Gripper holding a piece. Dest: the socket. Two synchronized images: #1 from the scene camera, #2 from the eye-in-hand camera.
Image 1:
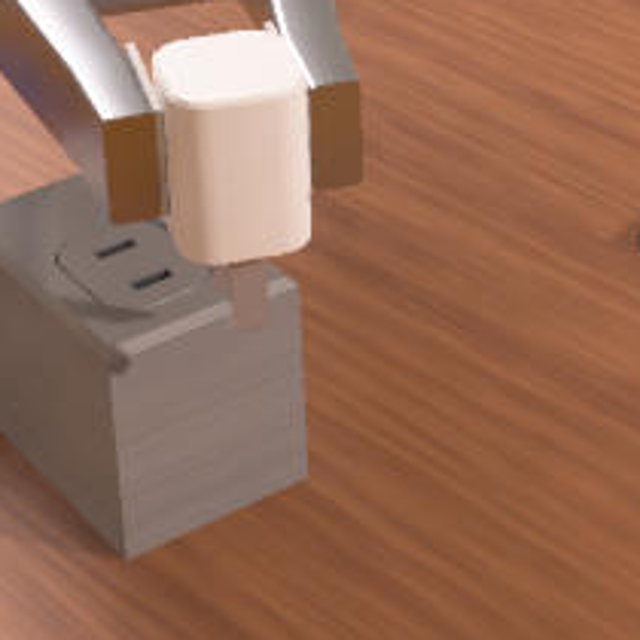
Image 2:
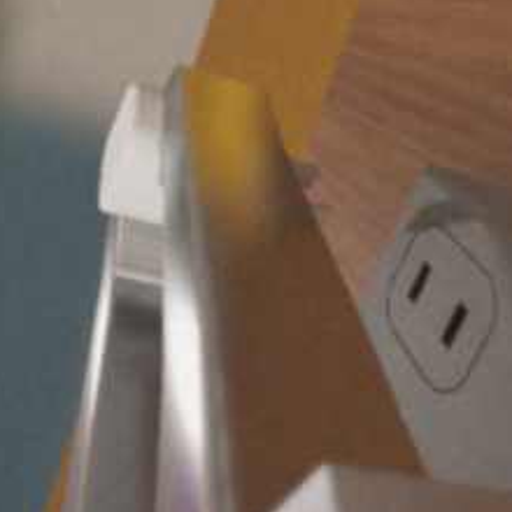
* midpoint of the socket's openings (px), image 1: (132, 263)
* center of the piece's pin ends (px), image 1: (241, 308)
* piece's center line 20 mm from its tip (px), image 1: (235, 206)
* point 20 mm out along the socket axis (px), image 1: (124, 168)
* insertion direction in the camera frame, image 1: [0.04, 0.88, 0.48]
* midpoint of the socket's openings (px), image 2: (435, 302)
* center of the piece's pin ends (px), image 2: (319, 198)
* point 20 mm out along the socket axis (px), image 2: (334, 278)
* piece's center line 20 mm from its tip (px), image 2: (236, 176)
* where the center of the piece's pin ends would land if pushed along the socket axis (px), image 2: (357, 208)
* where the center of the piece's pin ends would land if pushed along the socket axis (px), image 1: (244, 355)
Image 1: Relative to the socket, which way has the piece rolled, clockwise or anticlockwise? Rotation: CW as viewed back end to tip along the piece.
clockwise
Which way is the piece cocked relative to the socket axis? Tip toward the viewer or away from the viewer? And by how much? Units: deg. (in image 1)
0 degrees
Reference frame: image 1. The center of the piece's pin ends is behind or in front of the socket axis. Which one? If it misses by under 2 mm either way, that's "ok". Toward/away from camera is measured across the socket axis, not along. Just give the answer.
in front
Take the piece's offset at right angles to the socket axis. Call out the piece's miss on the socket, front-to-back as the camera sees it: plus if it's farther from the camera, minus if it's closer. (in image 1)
-31 mm
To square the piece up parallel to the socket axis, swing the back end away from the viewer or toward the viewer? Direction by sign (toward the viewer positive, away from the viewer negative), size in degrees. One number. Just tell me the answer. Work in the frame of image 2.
0
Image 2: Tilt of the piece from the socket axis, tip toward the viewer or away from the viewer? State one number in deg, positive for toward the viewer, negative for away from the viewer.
0
